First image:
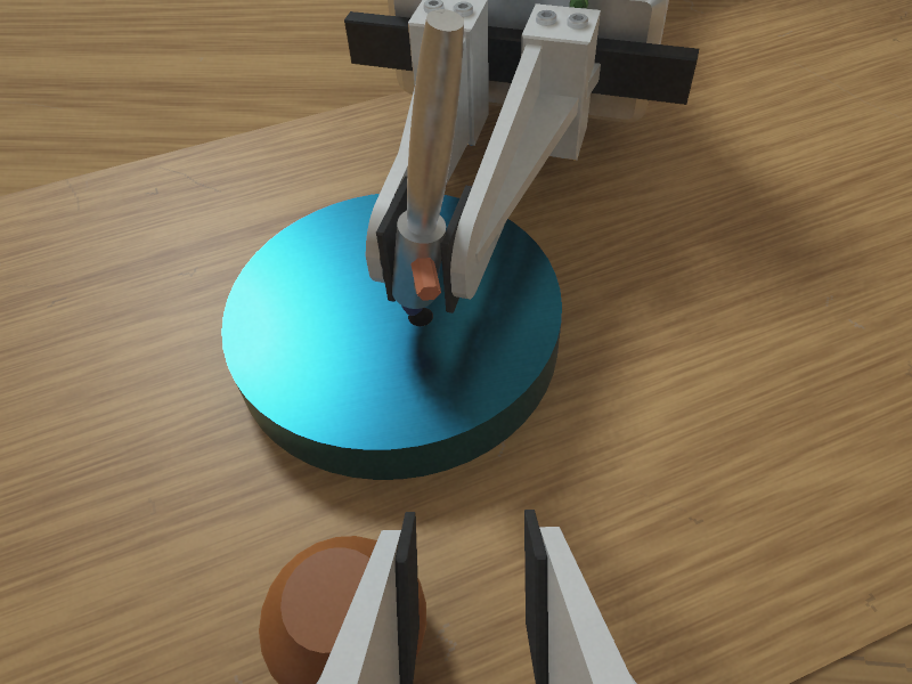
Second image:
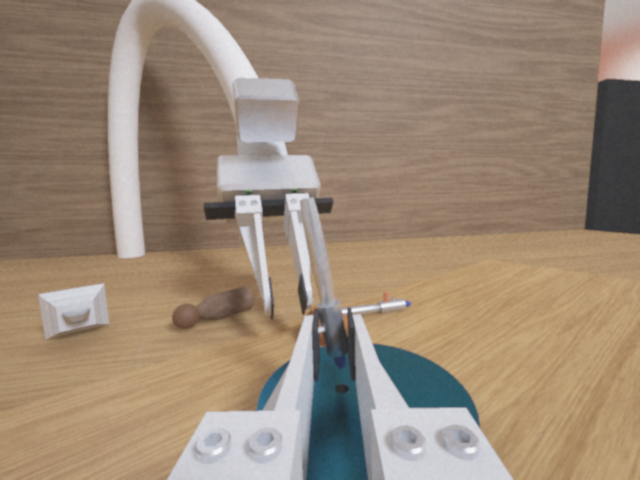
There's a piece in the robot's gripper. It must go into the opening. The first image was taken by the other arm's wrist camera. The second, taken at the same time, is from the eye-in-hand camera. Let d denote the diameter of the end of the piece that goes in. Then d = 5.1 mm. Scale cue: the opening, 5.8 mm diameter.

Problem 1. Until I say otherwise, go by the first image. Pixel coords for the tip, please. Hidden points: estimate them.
[411, 311]
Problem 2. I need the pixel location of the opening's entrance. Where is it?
[420, 316]
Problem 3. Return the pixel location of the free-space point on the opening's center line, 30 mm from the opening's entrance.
[409, 224]
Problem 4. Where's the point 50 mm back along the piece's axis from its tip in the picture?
[431, 139]
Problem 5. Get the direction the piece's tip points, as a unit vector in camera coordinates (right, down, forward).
[-0.12, 0.57, 0.82]
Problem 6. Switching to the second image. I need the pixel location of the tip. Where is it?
[341, 367]
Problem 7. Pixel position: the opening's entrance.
[341, 388]
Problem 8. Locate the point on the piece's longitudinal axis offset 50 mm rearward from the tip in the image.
[317, 253]
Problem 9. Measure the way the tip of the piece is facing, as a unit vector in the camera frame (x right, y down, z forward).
[0.20, 0.97, 0.11]
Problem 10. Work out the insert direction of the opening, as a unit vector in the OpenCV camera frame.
[0.03, 0.99, 0.13]
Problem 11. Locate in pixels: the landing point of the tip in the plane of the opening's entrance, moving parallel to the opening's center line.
[341, 381]
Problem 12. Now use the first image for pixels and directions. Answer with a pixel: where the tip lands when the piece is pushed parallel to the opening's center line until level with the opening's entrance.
[414, 330]
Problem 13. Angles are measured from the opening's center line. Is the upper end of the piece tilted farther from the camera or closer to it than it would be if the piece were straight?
closer
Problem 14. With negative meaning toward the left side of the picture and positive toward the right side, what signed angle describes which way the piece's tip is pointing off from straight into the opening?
-9°
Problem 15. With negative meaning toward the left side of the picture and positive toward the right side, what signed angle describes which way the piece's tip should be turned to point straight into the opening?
+9°
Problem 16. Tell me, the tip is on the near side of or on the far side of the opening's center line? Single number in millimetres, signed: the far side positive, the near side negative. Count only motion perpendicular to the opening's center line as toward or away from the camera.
-3.9
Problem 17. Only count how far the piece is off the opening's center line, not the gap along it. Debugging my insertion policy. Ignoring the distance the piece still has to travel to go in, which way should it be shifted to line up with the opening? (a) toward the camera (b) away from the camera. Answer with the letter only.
b
